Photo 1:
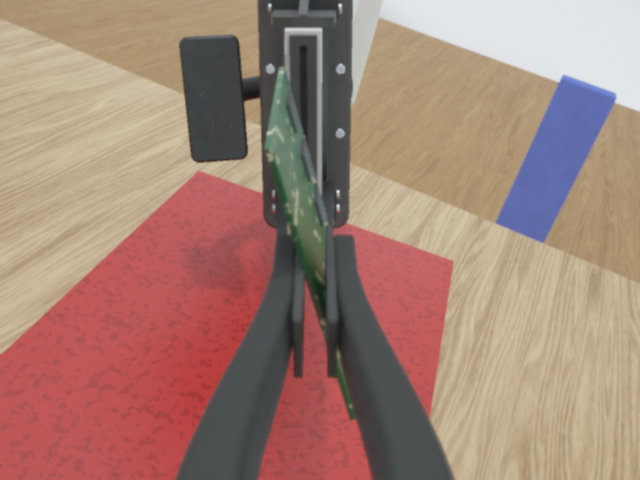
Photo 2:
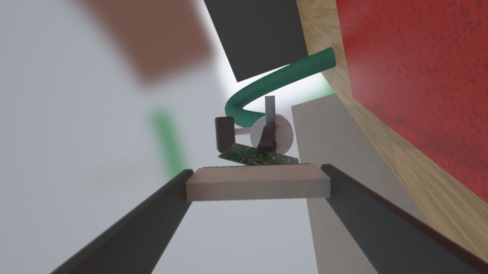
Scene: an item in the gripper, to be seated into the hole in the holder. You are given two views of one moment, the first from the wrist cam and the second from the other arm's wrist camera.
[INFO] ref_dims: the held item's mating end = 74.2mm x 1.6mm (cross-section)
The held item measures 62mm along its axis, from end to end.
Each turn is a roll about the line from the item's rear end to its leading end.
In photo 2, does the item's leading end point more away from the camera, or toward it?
toward
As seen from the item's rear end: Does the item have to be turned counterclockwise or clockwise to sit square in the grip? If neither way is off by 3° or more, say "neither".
clockwise
